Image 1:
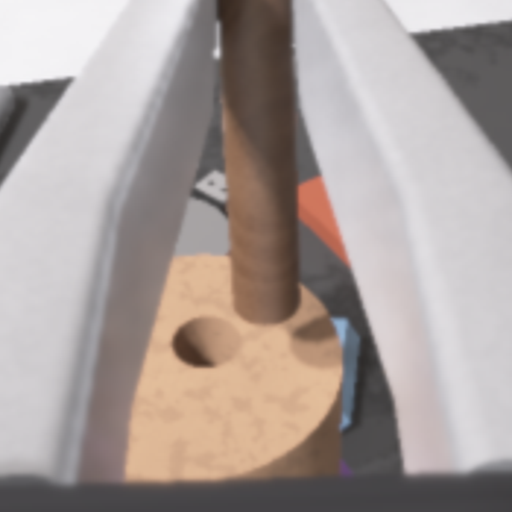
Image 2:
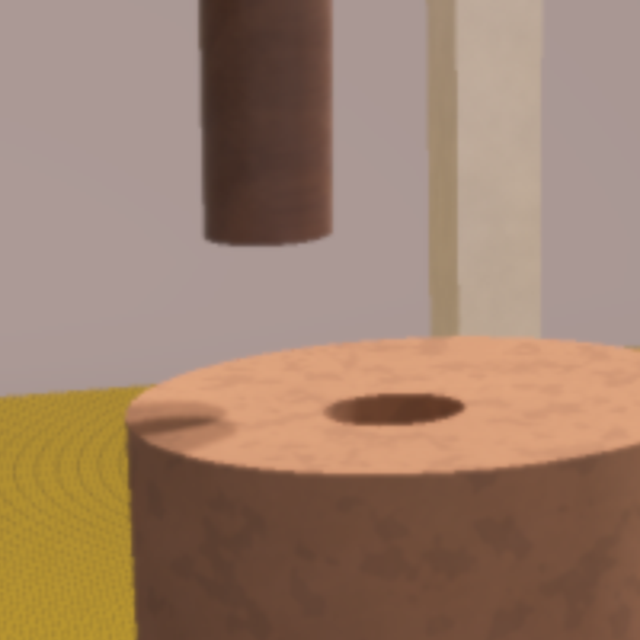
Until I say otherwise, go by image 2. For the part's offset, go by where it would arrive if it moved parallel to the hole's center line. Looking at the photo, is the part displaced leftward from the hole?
Yes

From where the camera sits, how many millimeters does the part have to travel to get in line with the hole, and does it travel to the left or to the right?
8 mm, to the right

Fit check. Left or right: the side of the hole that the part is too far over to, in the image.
Left

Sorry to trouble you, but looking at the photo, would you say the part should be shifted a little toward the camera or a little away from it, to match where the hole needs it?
toward
